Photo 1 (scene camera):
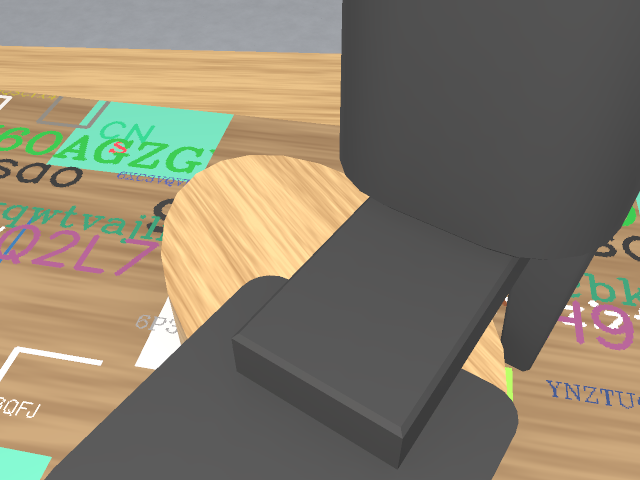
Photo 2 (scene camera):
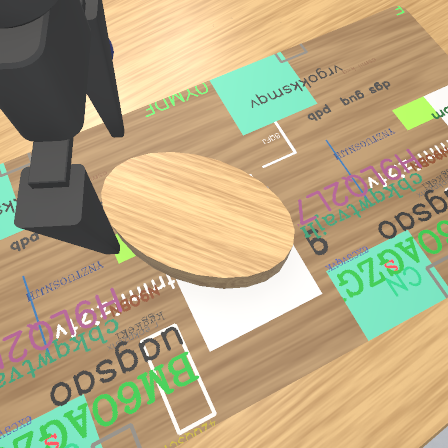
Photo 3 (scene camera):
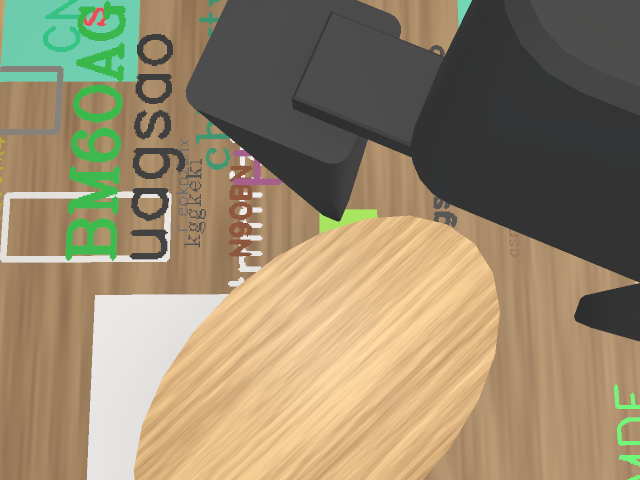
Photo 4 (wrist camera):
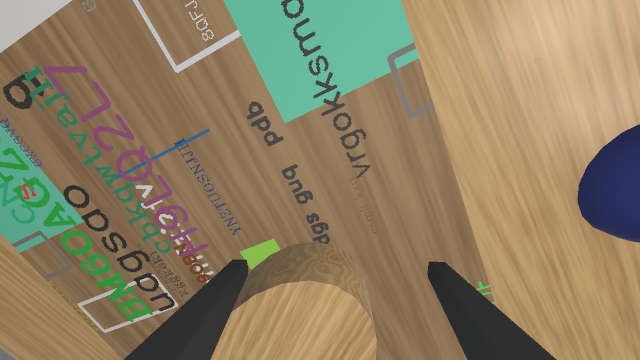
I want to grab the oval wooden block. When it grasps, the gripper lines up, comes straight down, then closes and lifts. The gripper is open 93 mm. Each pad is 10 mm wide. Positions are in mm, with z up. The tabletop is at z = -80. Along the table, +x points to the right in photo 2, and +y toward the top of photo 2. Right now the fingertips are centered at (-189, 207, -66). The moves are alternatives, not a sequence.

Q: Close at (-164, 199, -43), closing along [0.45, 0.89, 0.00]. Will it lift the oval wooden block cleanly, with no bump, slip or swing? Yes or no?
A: No

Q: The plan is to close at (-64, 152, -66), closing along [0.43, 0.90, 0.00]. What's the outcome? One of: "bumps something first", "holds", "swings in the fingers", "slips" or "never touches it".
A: slips

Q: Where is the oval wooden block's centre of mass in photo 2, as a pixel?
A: (197, 219)

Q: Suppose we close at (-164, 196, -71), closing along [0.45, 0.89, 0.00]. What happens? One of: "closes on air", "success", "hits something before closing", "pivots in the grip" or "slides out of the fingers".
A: success
